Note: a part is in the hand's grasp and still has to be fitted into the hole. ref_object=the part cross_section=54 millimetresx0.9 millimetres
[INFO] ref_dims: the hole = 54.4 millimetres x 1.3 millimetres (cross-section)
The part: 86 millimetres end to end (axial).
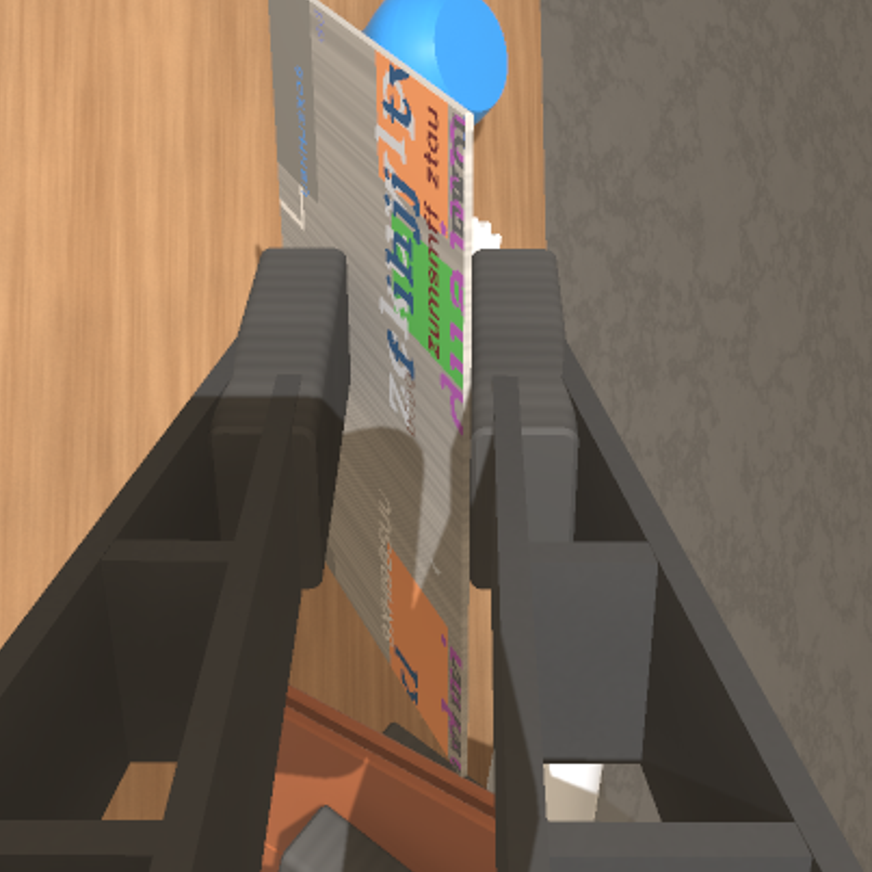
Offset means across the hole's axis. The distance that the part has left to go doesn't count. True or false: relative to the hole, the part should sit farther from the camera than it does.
False

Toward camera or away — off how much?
5 mm away from the camera.

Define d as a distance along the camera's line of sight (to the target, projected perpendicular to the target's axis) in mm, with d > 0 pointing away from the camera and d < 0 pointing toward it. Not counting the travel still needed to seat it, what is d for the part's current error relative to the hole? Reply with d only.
5

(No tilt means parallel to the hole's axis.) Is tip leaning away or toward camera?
toward

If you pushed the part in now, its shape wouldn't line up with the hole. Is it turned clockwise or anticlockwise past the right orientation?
It's turned clockwise past it.

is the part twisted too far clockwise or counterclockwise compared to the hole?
clockwise

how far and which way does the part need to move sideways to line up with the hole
4 mm left

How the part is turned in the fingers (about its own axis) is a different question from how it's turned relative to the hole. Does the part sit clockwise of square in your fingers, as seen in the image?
No

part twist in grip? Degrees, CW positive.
-27.4°

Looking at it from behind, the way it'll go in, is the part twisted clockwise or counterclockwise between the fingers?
counterclockwise
